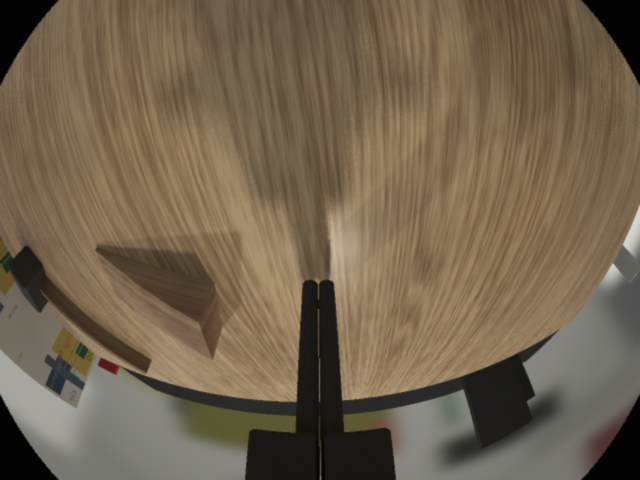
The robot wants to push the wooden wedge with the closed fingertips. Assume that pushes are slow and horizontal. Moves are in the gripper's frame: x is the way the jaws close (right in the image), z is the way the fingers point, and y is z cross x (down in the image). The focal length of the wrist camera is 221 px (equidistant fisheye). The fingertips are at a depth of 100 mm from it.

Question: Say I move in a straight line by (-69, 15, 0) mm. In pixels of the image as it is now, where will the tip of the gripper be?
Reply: (197, 307)

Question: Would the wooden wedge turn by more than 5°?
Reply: No
